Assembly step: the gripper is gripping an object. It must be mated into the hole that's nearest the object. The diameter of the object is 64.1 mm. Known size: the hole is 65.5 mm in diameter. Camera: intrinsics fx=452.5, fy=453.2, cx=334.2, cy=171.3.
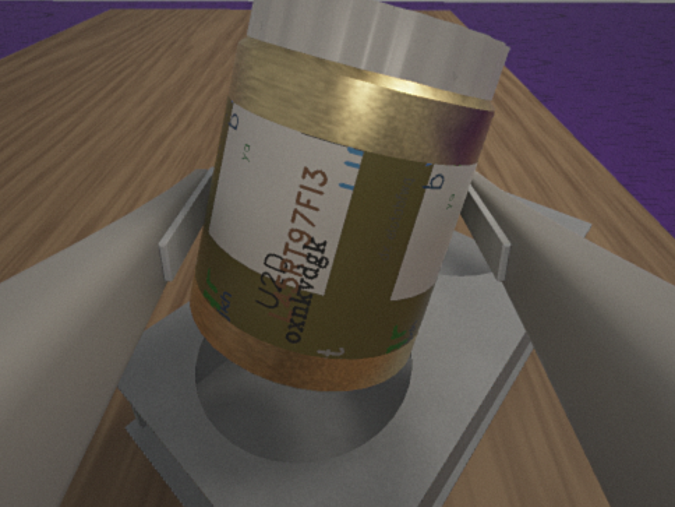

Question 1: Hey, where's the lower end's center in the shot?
(303, 312)
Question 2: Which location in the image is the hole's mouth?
(304, 350)
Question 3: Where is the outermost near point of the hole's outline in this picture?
(310, 462)
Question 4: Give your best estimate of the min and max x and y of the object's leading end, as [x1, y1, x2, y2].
[196, 260, 402, 391]
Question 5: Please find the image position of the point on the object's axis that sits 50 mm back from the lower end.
(346, 149)
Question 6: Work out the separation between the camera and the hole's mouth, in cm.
15.0 cm
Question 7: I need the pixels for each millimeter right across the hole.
3.3
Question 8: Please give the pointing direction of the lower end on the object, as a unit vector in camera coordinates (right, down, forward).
[-0.25, 0.93, 0.26]
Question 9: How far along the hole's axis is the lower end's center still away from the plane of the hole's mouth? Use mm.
16.4 mm
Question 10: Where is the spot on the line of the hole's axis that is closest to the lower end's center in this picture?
(303, 312)
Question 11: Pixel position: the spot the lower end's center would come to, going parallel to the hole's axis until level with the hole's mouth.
(304, 350)
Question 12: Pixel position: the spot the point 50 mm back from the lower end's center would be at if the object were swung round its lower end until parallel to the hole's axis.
(295, 162)
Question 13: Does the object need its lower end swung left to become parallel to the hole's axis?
No
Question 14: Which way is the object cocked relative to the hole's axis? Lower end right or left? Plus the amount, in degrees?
Left, 16°
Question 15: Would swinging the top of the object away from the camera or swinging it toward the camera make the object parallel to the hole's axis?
Toward
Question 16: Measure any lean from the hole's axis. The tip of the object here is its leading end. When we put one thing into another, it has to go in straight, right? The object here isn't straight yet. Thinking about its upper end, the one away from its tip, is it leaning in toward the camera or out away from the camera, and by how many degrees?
Out away from the camera, 14 degrees.
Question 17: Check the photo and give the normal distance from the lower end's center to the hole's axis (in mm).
0.0 mm
